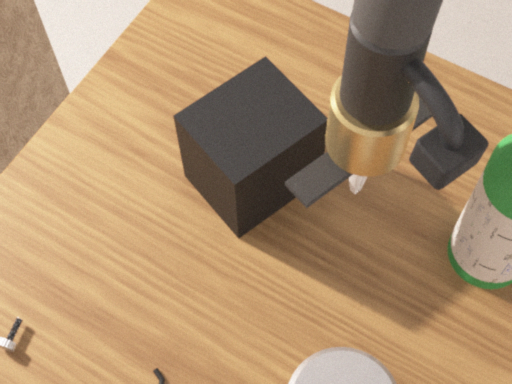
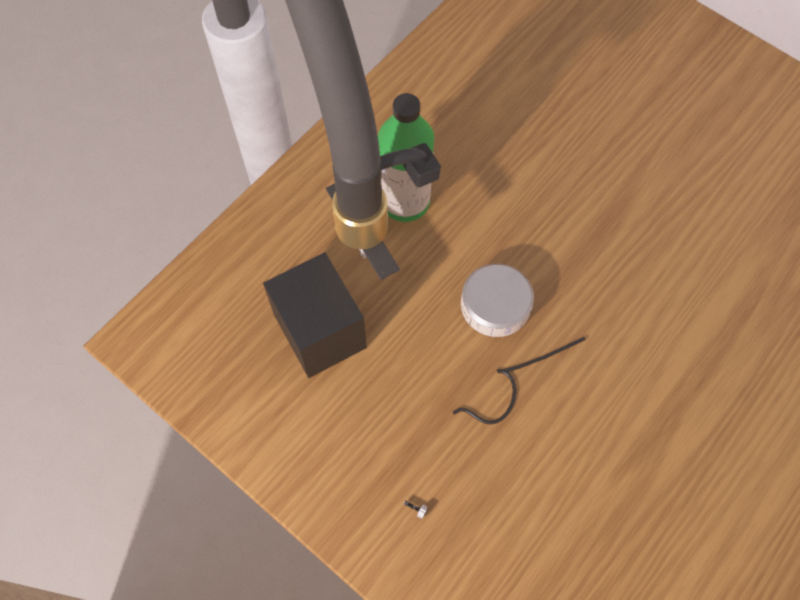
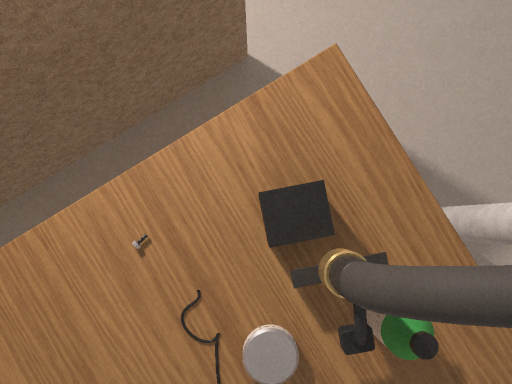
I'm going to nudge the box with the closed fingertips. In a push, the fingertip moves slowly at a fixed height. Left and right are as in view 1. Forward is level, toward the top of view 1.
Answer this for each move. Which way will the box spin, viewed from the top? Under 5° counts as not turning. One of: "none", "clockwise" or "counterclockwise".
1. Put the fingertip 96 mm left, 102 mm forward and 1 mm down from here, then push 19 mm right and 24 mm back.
clockwise
